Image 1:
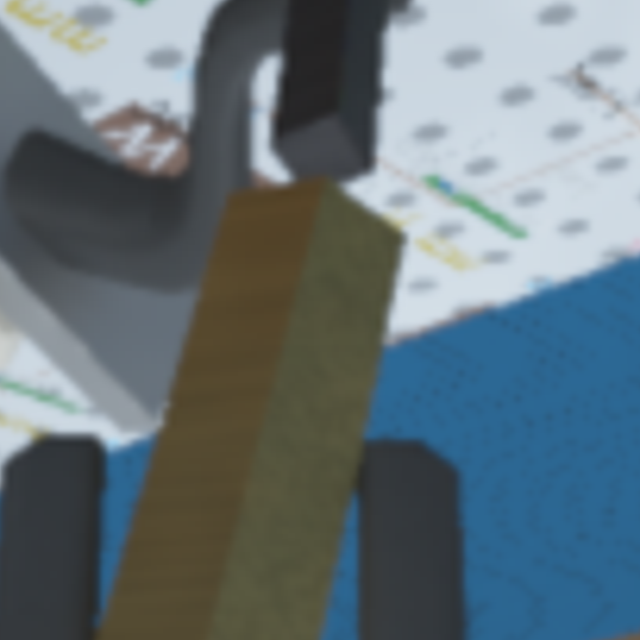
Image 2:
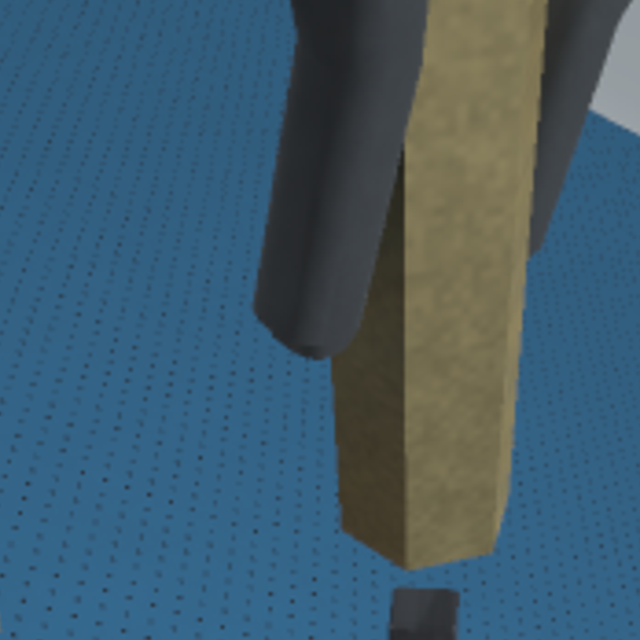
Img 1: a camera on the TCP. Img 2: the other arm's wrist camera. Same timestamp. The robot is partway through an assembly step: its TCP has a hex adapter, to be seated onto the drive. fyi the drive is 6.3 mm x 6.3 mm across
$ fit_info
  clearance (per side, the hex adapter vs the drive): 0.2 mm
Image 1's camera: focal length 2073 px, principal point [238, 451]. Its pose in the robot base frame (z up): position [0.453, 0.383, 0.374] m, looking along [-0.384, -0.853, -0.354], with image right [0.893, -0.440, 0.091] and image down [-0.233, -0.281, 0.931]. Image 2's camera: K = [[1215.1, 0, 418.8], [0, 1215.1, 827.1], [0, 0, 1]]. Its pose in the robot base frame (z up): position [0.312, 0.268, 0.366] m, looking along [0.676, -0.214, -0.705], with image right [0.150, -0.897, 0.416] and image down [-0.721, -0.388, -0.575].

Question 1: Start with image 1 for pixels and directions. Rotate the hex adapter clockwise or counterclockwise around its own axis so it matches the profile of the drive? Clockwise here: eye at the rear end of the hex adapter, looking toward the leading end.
counterclockwise

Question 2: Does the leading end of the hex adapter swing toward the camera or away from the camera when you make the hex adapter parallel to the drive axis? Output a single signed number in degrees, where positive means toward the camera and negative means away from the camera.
-4

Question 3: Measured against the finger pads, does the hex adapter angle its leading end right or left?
right

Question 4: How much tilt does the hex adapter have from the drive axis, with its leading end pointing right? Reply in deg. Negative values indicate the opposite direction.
6

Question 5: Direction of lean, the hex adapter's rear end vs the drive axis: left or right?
left
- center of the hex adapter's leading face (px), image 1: [311, 246]
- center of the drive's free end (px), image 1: [321, 161]
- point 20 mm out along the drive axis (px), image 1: [301, 345]
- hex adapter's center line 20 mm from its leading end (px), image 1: [257, 455]
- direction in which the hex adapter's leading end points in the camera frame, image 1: [0.20, -0.76, 0.61]
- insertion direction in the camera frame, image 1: [0.10, -0.74, 0.67]
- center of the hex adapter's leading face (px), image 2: [425, 515]
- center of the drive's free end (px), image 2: [424, 606]
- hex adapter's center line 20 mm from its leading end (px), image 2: [428, 299]
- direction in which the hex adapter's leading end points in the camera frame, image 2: [0.00, 0.59, 0.81]
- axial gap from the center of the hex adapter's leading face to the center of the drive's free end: 9.7 mm
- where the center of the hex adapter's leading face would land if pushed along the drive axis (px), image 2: [423, 606]
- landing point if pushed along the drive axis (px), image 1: [320, 161]

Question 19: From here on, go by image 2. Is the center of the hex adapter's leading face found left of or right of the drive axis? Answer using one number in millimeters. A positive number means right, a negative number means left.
-0.1

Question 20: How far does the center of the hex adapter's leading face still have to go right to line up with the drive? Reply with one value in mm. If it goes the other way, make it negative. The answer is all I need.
0.1
